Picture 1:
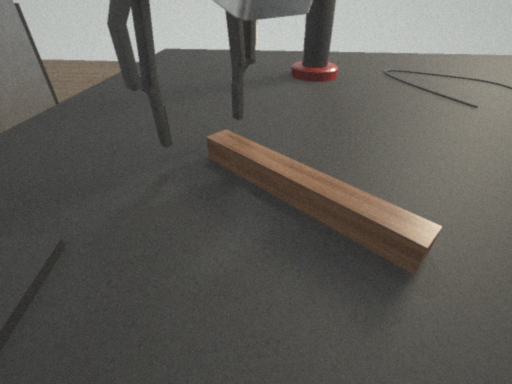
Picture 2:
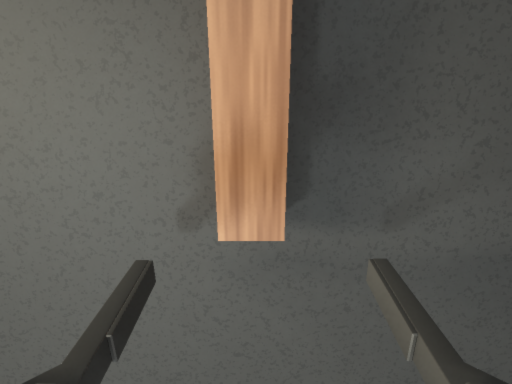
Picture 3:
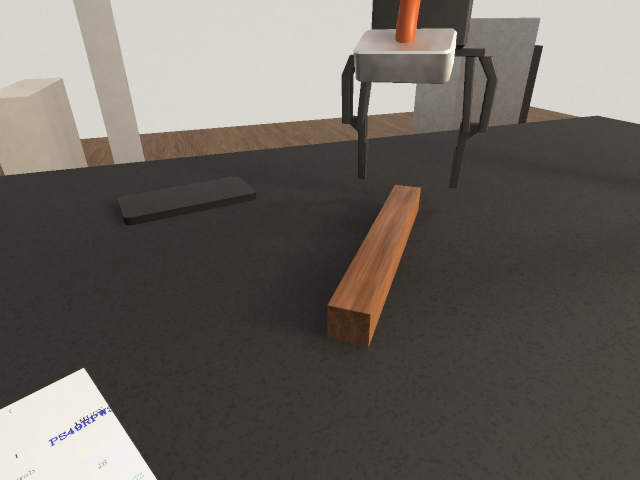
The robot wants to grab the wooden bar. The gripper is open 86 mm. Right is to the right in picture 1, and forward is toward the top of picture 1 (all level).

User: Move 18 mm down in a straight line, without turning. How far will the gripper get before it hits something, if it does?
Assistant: All the way
